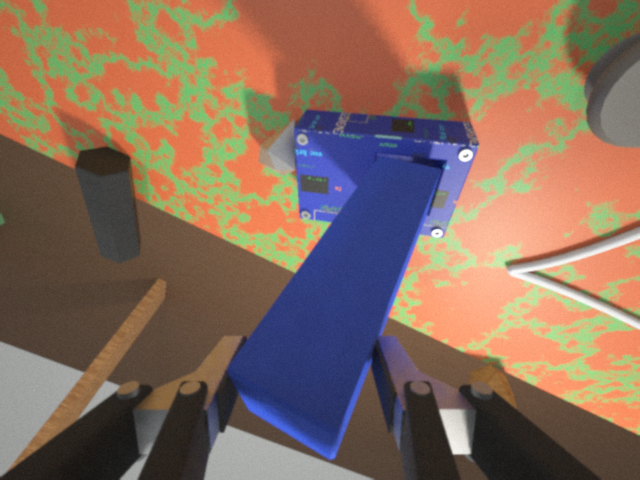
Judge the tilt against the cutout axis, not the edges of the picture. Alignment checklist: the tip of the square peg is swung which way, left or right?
right
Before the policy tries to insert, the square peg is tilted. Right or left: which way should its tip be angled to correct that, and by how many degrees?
Left, 14 degrees
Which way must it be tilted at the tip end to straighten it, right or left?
left
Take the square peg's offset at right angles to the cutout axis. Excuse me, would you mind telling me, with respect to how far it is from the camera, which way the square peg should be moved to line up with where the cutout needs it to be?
Farther from the camera
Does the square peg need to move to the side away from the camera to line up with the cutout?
Yes
